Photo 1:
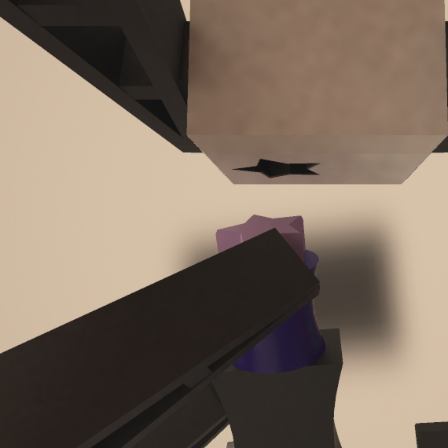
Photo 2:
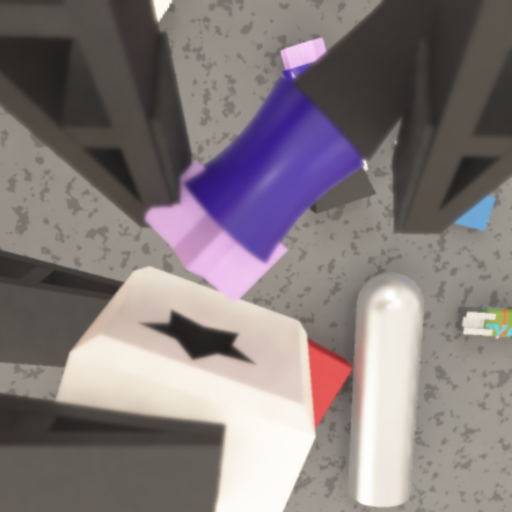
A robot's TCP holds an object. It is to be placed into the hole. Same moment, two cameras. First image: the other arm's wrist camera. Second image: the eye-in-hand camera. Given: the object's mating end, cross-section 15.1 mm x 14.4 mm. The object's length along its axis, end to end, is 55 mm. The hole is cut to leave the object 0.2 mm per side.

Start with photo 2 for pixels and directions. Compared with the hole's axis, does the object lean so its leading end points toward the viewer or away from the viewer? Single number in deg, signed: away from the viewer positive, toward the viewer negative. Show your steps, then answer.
If it were straight, the object would be seen about 75° from end-on
It's seen about 80° from end-on
Its back end leans 80 - 75 = 5° away from the viewer, so its leading end points toward the viewer
Answer: -5
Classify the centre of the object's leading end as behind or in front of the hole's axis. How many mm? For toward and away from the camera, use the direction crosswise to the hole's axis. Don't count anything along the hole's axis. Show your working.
Photo 2: leading end at (190, 258), hole at (200, 337)
Photo 1: leading end at (263, 226), hole at (280, 169)
Let g be the gap along the axis, d the offset away from photo 2's camera, and s the offset to the right in photo 2
s ≈ -4.5 mm
In photo 2 it looks 8.9 mm out along the axis: 0.94 g + 0.34 d + 0.01 s = 8.9
In photo 1 it looks -2.8 mm across the axis (right is positive): 1.0 d + 0.09 s = -2.8
Solving: g = 10.4 mm, d = -2.4 mm
Answer: In front, 2.4 mm
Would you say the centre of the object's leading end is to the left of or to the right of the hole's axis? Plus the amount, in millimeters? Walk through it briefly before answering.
Leading end at (190, 258), hole at (200, 337)
Gap along the axis ≈ 10.4 mm
Pushed straight in, it lands at (165, 331)
Its miss has a component of 34.3 px to the left
Scale that way ≈ 7.67 px/mm
Offset = 34.3 / 7.67 = 4.5 mm
Answer: Left, 4.5 mm
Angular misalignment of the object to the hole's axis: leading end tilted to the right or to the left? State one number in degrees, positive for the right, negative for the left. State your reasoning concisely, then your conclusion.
Leading end at (190, 258)
30 mm back along its center line: (363, 79)
If it were straight, that would be at (274, 14)
The difference has a component of 106.0 px to the right
At about 8.69 px/mm, that's 106.0 / 8.69 = 12.2 mm
Its back end leans asin(12.2 / 30) = 24° that way, so its leading end points to the left
Answer: -24
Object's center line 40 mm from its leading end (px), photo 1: (285, 426)
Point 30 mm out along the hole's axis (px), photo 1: (279, 344)
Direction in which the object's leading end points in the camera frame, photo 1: [-0.07, -0.95, -0.31]
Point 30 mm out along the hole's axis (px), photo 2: (279, 118)
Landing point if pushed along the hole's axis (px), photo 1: (263, 163)
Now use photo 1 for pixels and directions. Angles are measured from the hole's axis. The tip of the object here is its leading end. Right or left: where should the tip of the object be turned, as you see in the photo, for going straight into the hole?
right
